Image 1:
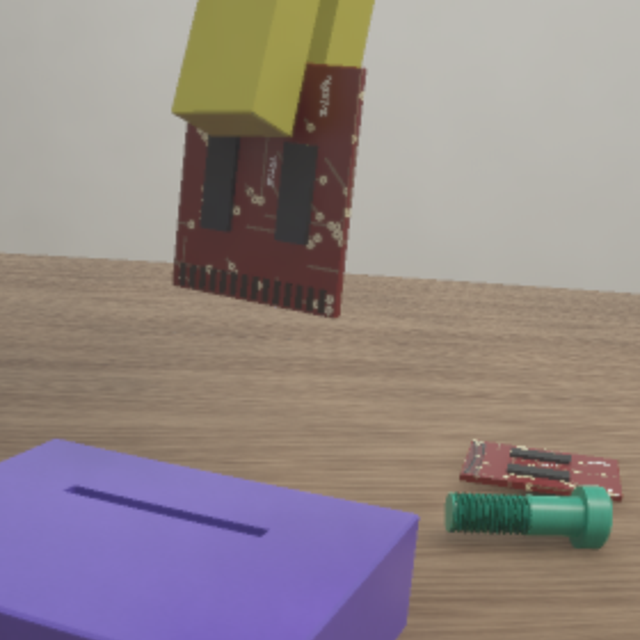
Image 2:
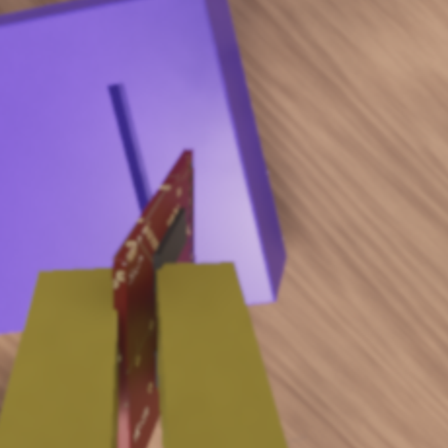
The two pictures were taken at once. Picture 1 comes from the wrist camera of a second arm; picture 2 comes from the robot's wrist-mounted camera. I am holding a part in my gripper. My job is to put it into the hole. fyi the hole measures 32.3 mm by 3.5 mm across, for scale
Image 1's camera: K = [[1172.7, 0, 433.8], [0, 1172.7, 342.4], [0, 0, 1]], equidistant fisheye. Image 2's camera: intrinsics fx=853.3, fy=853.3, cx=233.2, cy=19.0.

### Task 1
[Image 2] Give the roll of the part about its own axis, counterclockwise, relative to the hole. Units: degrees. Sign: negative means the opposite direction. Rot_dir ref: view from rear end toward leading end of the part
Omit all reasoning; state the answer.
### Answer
-13
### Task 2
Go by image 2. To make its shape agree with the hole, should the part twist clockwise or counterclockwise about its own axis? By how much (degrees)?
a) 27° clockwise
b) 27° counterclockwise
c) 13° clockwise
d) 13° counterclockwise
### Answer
d
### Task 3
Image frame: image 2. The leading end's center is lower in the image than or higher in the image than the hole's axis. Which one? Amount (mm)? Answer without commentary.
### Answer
lower, 0.3 mm
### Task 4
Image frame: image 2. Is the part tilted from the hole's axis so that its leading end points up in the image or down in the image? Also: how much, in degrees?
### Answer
0°
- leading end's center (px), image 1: (252, 301)
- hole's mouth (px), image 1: (163, 510)
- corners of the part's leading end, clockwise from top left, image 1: (171, 285), (178, 285), (339, 318), (333, 319)
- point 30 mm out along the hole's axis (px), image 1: (176, 306)
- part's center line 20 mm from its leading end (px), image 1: (264, 169)
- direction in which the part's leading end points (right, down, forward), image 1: [-0.12, 0.98, 0.18]
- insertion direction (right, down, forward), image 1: [-0.12, 0.98, 0.18]
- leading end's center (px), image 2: (190, 238)
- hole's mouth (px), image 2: (135, 161)
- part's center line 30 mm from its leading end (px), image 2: (136, 346)
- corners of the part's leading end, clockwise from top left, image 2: (184, 148), (194, 148), (196, 324), (186, 323)
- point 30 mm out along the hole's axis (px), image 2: (82, 229)
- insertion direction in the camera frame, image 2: [0.18, -0.21, 0.96]
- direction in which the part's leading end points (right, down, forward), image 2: [0.18, -0.21, 0.96]
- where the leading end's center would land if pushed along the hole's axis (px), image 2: (224, 169)
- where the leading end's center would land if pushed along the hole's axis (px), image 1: (236, 484)
